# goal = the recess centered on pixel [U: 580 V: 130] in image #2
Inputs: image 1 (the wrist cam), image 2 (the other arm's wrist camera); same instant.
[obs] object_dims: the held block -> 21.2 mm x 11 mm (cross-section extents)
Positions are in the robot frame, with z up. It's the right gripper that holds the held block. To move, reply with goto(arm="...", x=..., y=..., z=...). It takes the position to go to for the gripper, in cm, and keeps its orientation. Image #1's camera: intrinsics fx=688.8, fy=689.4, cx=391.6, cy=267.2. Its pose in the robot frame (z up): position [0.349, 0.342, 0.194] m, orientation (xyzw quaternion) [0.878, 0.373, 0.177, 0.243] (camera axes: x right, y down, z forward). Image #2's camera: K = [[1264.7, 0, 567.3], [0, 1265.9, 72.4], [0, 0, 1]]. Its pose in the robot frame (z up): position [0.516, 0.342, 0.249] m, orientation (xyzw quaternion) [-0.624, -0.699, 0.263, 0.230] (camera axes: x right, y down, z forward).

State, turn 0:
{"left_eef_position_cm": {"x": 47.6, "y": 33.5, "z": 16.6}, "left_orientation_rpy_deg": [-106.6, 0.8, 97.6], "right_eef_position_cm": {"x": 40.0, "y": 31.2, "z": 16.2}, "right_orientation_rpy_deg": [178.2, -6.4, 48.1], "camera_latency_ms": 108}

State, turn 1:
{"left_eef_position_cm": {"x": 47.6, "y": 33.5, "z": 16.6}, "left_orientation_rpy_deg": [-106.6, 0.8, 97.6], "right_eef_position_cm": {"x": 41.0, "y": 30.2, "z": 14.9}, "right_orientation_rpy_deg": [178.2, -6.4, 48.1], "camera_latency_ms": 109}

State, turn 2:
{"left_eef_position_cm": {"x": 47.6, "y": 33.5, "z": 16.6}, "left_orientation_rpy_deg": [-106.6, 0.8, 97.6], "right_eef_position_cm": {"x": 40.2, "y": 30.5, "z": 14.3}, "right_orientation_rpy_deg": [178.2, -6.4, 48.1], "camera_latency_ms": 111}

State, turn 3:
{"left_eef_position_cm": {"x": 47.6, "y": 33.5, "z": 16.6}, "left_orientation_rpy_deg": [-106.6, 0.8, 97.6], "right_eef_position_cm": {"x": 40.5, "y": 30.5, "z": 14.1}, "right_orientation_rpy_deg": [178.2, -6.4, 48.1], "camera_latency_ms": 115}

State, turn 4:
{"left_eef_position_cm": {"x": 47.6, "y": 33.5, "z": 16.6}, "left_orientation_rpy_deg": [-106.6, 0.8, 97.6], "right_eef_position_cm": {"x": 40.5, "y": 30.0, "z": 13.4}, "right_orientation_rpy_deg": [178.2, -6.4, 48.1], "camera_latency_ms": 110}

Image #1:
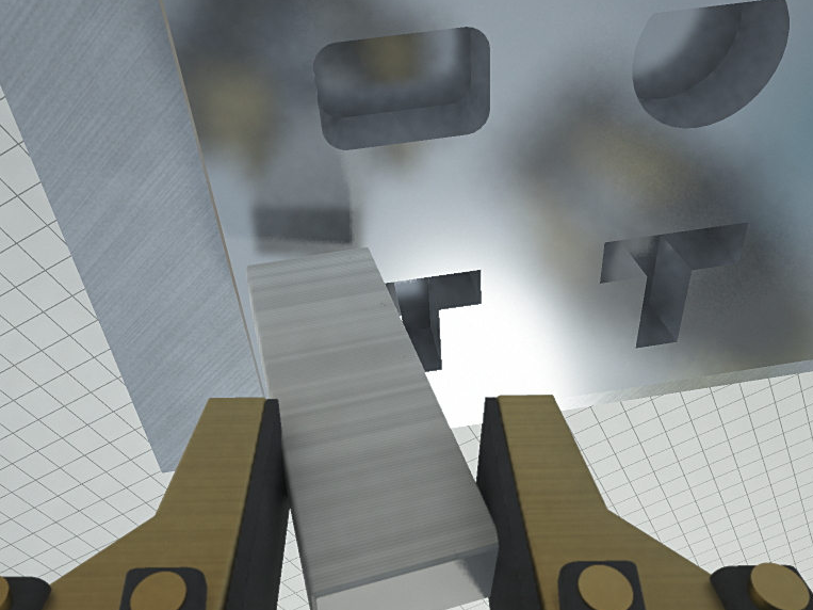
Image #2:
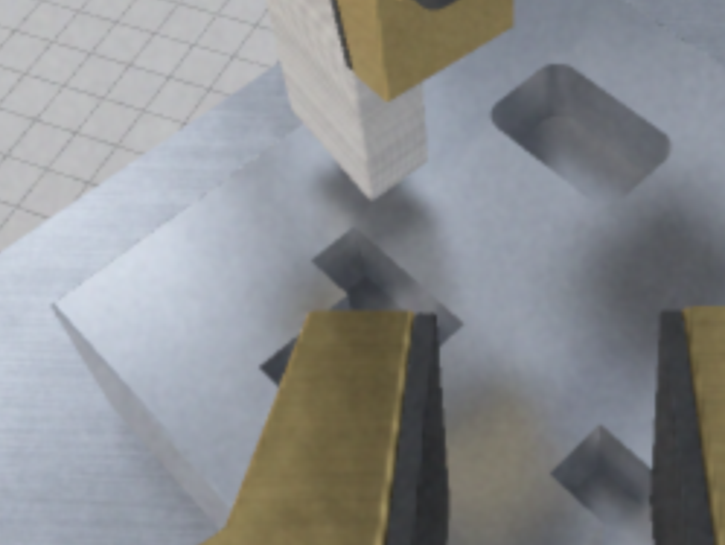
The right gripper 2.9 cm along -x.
goto(arm="right", x=37.6, y=30.0, z=13.4)
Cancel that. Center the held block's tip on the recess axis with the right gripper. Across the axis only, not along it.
goto(arm="right", x=39.4, y=33.3, z=13.4)
